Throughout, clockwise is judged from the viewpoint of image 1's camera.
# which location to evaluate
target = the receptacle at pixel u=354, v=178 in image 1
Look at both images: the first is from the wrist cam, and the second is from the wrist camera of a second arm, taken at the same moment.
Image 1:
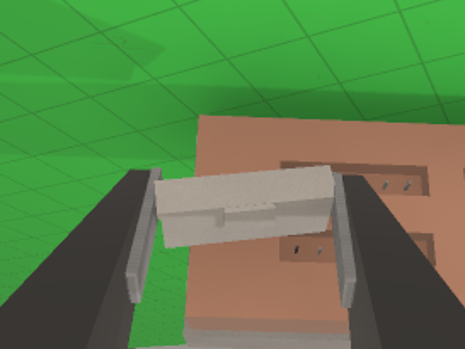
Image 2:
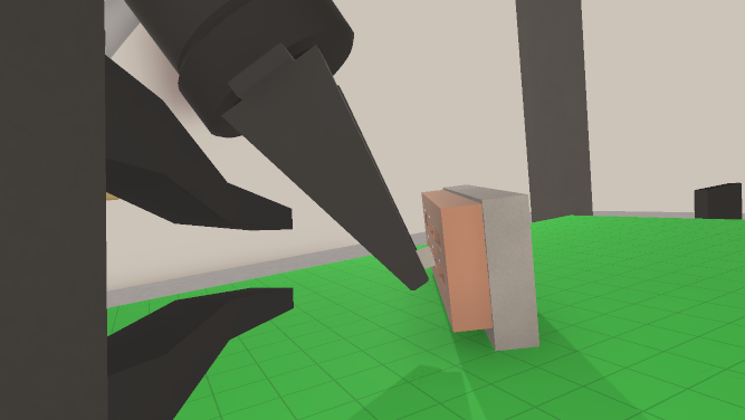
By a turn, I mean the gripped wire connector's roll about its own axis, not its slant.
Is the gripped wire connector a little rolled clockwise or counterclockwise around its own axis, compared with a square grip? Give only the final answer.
counterclockwise
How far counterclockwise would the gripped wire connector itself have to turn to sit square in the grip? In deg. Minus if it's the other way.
-10.0
